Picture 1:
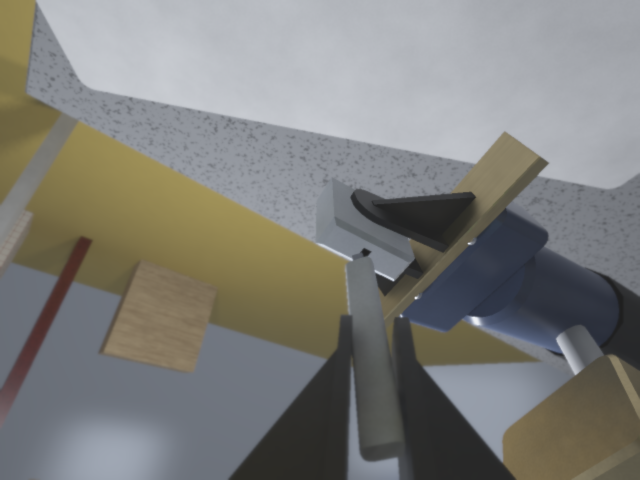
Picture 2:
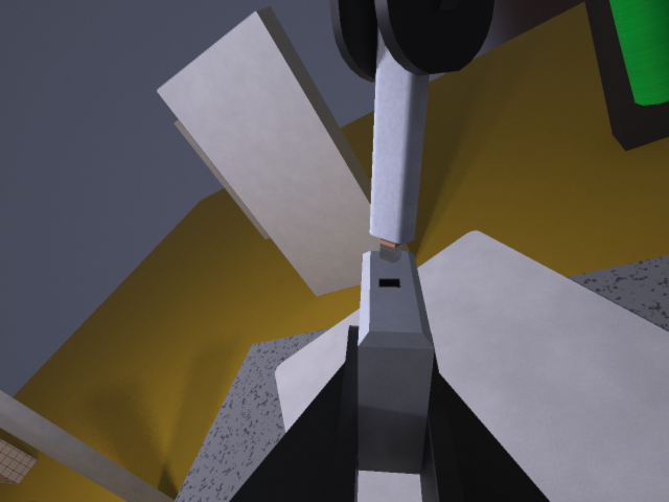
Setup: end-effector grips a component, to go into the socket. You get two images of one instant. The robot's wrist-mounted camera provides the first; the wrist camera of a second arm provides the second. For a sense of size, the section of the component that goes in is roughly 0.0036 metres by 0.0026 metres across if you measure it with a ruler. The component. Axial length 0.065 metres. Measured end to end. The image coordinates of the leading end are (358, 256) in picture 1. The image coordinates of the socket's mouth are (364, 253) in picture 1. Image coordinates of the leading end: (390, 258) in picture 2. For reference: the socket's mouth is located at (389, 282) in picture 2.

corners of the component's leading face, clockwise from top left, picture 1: (352, 255), (362, 252), (364, 258), (354, 261)
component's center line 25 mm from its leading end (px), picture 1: (364, 306)
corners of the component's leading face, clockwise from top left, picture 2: (379, 258), (386, 254), (400, 259), (393, 263)
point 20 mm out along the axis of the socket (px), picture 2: (393, 188)
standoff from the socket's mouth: 0.004 m
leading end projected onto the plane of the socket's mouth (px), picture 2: (389, 275)
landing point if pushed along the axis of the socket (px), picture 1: (357, 249)
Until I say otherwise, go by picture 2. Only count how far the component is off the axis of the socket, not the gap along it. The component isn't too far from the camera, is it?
Yes, it is.
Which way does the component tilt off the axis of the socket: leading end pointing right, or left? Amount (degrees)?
1° left
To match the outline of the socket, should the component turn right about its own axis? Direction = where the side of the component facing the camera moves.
yes
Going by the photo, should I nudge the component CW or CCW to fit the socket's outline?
Nudge it 38° CCW.
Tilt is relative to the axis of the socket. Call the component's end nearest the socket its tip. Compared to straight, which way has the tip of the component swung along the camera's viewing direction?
Toward the camera
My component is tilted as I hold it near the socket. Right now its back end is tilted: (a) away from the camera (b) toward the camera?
a
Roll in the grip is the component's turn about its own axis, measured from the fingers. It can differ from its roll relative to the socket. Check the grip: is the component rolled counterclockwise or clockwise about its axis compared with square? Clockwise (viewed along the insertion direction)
counterclockwise
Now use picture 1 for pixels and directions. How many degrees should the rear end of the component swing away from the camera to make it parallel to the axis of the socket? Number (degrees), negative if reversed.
2
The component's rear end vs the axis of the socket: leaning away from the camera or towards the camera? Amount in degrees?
2° towards
